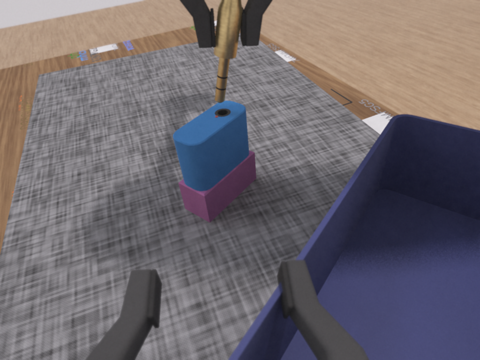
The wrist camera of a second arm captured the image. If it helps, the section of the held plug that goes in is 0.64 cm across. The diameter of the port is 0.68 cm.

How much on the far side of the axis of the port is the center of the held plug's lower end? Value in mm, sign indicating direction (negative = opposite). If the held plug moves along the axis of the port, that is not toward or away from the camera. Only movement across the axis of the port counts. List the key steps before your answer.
Lower end at (219, 101), port at (222, 112)
Gap along the axis ≈ 8.5 mm
Pushed straight in, it lands at (221, 112)
Its miss has a component of 0.2 px toward the camera
Scale that way ≈ 0.78 px/mm
Offset = 0.2 / 0.78 = 0.3 mm
So: -0.3
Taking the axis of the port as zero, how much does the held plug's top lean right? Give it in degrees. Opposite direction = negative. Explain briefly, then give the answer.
Lower end at (219, 101)
50 mm back along its center line: (229, 17)
If it were straight, that would be at (208, 17)
The difference has a component of 20.7 px right
At about 1.85 px/mm, that's 20.7 / 1.85 = 11.2 mm
Its top leans asin(11.2 / 50) = 13° that way, so its lower end points left
So: +13
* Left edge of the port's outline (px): (217, 113)
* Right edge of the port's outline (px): (227, 111)
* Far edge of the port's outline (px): (222, 110)
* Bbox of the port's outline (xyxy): [217, 109, 227, 115]
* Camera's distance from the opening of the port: 22.6 cm
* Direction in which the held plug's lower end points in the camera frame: [-0.15, 0.75, 0.64]
